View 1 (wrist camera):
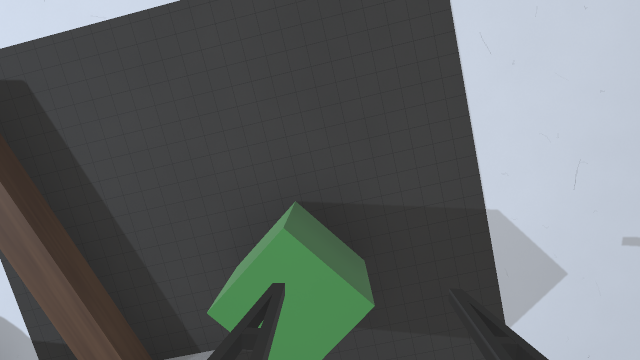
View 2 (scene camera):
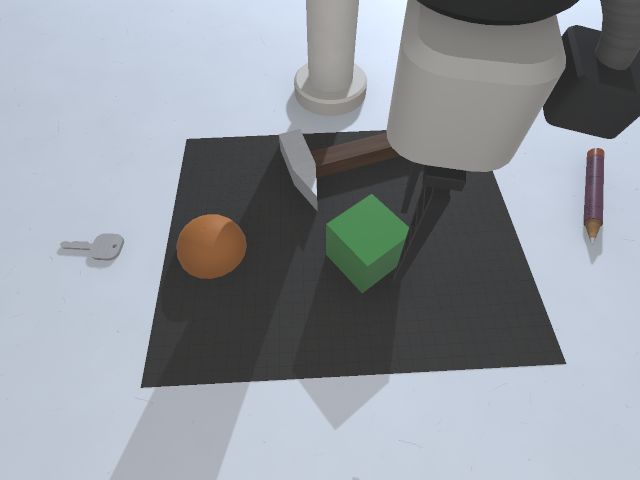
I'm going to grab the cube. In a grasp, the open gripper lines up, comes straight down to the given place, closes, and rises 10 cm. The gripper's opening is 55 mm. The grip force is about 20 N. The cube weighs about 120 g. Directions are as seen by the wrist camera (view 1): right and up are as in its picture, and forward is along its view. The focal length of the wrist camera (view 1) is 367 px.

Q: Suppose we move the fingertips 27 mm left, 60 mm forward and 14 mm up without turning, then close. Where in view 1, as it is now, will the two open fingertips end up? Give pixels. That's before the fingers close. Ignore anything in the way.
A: (243, 225) and (352, 228)

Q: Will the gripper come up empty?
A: Yes

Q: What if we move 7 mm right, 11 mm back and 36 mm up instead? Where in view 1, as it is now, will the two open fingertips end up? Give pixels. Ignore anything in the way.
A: (305, 182) and (486, 186)

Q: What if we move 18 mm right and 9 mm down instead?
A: (337, 315) and (501, 320)

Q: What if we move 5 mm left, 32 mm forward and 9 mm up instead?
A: (281, 245) and (411, 249)

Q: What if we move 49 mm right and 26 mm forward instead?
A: (409, 270) and (546, 274)
